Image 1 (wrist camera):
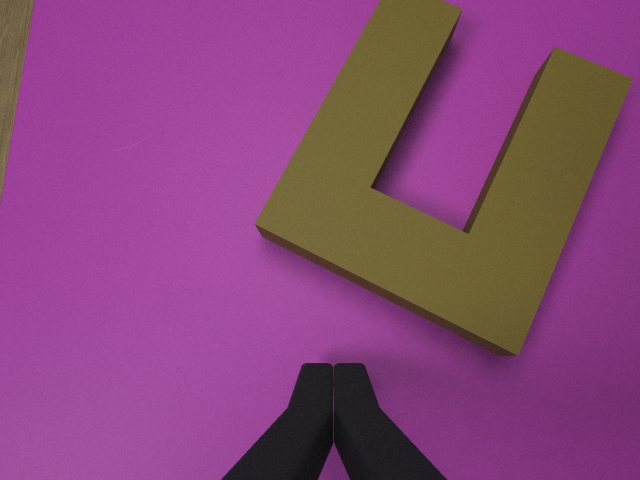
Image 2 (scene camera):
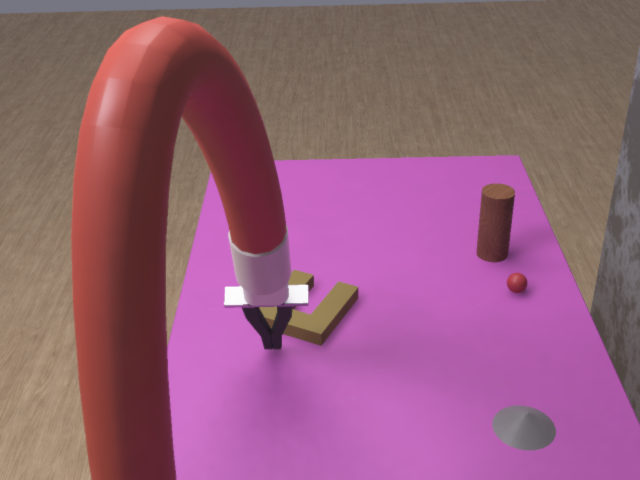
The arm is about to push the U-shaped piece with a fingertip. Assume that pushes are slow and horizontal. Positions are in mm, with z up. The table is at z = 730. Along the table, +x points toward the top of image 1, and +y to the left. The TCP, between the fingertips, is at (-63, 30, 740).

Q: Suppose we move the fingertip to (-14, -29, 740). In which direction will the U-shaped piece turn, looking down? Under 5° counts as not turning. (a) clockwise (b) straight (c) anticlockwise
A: c
